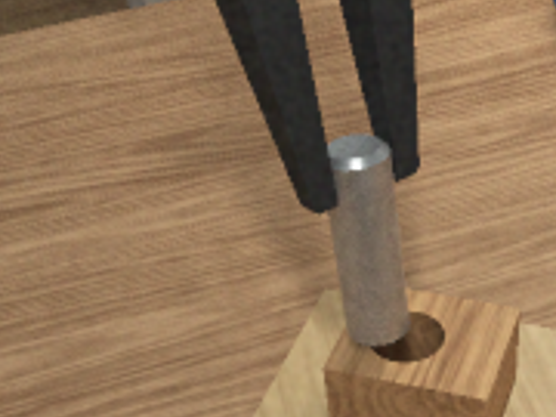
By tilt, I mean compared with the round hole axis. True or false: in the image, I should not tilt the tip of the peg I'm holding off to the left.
False
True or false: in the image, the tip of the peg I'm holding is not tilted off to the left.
True
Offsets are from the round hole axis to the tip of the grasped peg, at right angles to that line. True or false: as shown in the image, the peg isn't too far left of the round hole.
False
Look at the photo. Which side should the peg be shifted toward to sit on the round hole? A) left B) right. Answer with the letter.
B
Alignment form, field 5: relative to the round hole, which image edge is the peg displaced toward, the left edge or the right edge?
Left edge
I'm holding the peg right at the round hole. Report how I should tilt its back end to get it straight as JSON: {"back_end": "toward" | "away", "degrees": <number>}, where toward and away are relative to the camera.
{"back_end": "toward", "degrees": 7}
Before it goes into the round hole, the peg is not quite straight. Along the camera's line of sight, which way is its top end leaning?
Away from the camera
